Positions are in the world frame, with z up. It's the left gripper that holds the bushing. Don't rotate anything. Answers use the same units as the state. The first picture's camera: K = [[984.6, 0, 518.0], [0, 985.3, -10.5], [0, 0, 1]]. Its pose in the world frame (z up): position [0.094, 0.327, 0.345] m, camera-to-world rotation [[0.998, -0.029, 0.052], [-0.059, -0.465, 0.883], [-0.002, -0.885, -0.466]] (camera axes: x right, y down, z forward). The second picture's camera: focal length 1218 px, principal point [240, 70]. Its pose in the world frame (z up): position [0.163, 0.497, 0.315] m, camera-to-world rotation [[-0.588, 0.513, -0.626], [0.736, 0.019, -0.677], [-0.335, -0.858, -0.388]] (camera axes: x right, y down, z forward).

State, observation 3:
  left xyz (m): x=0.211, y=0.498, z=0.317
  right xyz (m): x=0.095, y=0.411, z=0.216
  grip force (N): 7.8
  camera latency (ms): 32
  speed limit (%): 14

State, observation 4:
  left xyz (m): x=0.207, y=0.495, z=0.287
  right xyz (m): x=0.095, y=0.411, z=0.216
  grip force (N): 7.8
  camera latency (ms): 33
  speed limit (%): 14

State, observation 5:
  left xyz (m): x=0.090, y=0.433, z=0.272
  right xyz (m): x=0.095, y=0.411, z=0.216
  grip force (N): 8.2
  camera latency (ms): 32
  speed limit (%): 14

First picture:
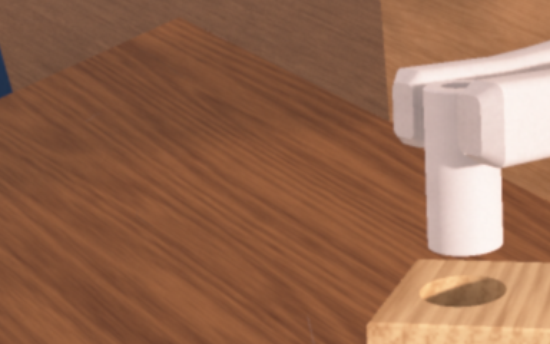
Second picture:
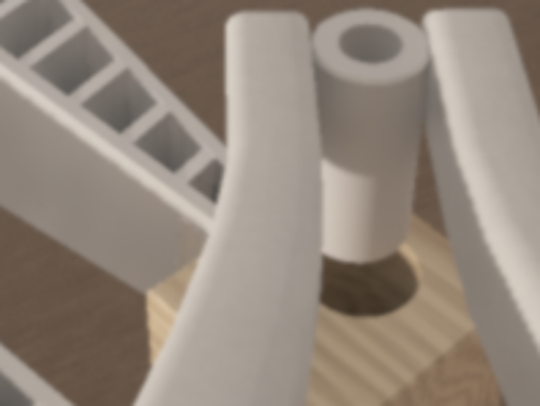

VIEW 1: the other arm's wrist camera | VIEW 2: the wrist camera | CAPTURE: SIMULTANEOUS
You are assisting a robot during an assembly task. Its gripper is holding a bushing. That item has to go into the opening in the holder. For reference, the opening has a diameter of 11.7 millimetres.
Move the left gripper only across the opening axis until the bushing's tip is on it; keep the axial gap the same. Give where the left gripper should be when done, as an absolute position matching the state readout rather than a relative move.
x=0.090, y=0.434, z=0.272
